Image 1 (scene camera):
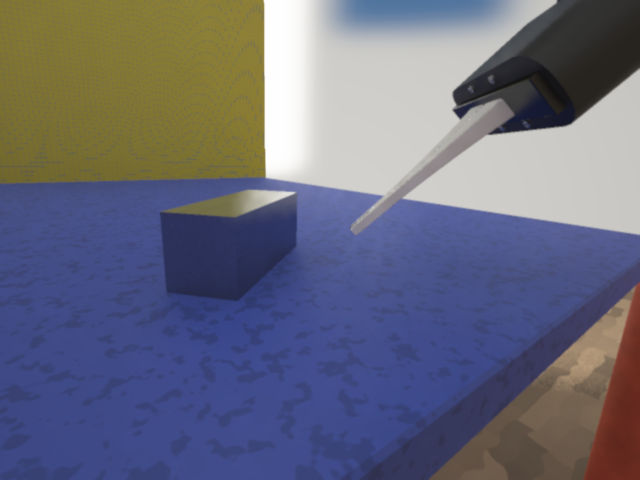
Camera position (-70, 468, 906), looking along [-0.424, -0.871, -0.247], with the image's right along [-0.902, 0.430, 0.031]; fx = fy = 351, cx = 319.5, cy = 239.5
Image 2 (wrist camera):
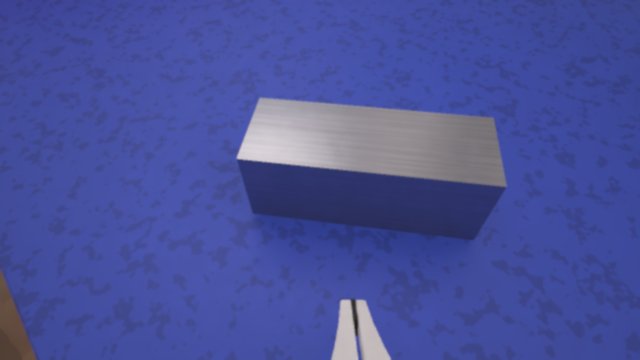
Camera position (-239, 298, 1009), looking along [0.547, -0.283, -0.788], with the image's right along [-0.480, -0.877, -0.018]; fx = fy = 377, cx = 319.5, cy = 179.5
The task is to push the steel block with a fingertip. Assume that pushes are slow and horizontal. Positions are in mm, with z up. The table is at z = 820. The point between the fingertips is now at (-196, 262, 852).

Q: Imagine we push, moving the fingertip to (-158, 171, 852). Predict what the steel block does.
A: It slides, and turns counterclockwise by about 20° (seen from above).

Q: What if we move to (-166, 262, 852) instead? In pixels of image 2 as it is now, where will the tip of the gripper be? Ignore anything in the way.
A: (318, 250)

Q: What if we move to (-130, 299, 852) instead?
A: (215, 225)

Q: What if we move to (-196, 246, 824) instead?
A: (376, 311)
